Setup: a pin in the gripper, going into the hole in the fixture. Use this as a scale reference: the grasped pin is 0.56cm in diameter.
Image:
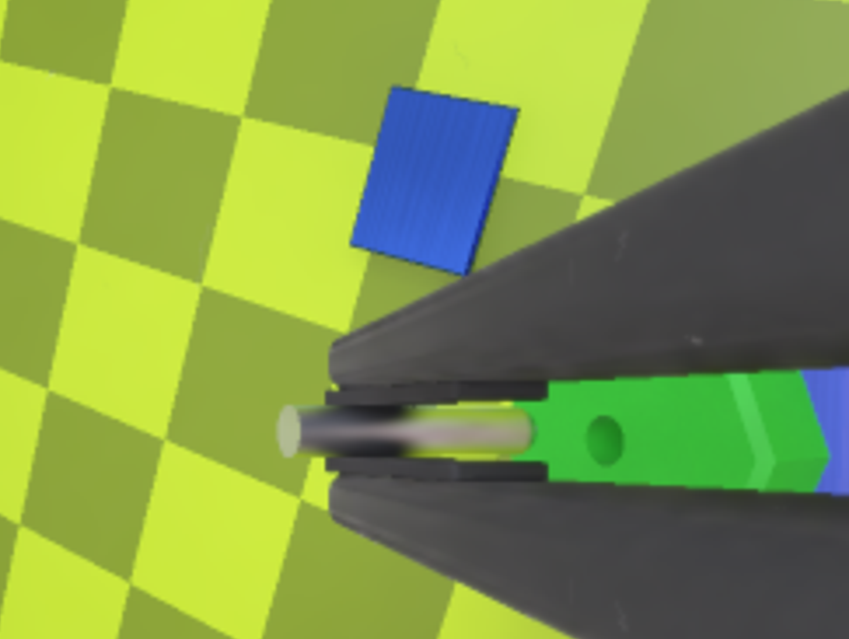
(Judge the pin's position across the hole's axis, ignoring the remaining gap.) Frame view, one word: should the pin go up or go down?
down
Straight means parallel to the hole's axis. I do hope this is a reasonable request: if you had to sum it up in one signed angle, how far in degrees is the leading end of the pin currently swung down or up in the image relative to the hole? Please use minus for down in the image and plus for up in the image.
-3.9°
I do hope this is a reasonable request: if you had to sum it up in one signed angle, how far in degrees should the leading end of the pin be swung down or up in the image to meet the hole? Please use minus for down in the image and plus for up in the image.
+3.9°
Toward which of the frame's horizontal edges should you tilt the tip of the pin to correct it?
Toward the top edge
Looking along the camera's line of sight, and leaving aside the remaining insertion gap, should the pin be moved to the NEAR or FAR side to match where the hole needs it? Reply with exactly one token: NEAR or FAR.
FAR
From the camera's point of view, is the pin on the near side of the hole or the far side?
The near side.
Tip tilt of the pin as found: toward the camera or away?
As found, the tip is tilted 4.1° toward the camera.
